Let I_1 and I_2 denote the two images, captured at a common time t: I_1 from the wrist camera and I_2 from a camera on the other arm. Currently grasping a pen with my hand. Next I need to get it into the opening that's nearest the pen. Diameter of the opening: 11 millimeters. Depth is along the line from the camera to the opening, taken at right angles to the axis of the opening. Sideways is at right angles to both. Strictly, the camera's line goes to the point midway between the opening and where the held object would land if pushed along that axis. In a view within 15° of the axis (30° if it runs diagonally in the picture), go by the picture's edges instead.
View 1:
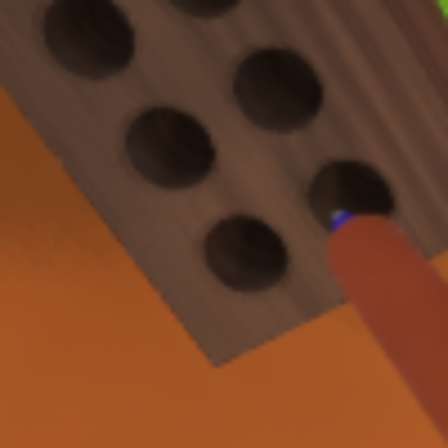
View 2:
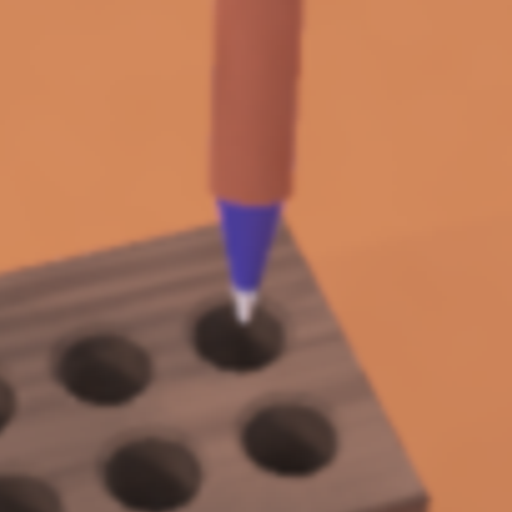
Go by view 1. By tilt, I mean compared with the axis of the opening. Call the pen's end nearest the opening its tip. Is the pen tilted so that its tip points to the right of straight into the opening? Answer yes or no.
no

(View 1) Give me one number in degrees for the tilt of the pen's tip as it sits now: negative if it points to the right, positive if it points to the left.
+18°

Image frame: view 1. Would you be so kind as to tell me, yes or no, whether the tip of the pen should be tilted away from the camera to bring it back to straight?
No
